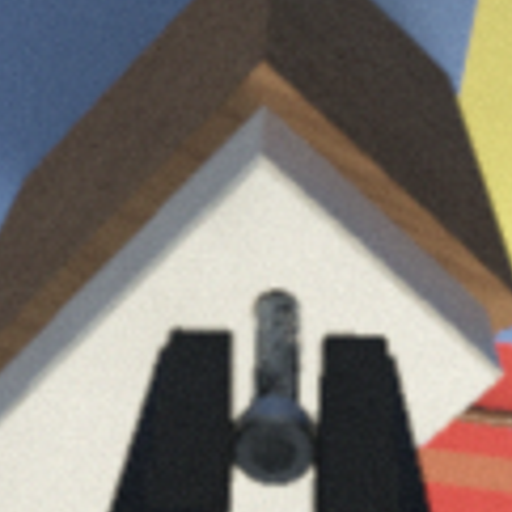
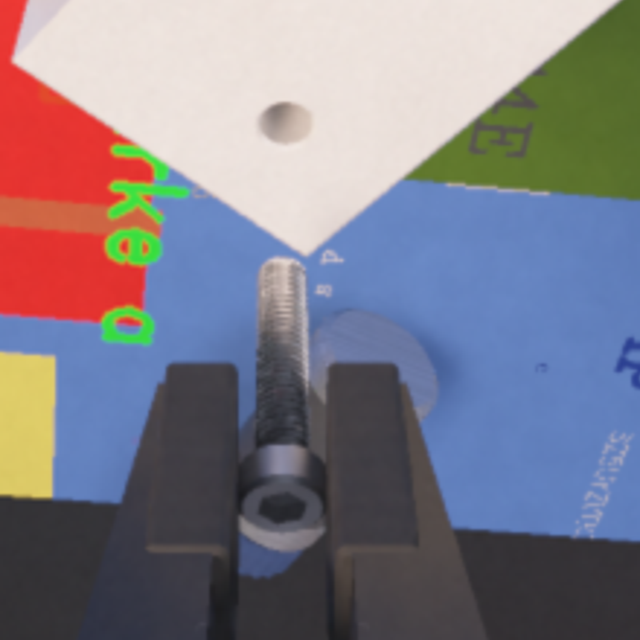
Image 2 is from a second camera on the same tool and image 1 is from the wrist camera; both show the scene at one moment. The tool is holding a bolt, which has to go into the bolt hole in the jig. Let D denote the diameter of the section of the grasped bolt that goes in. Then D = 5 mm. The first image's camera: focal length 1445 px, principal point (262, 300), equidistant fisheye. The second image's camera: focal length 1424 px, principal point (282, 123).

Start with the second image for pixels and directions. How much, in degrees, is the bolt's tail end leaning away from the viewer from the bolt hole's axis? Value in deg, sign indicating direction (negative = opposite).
0
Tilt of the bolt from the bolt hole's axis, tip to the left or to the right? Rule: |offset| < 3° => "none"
none
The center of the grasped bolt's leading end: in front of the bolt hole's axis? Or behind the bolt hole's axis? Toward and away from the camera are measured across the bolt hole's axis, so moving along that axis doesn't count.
Behind
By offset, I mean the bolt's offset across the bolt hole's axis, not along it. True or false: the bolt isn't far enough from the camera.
False
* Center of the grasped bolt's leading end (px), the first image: (279, 315)
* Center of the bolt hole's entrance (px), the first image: (275, 311)
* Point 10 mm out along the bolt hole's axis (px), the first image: (274, 349)
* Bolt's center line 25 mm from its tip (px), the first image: (274, 433)
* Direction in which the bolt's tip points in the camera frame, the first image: [0.03, -0.42, 0.91]
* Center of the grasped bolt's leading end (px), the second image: (282, 274)
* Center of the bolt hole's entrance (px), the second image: (286, 126)
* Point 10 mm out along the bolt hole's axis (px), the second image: (286, 186)
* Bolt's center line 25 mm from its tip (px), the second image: (282, 474)
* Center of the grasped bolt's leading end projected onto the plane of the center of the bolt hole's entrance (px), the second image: (282, 176)
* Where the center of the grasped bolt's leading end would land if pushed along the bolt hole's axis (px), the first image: (281, 258)
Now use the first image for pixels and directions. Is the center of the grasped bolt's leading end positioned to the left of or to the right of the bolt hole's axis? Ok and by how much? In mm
Right, 0.4 mm
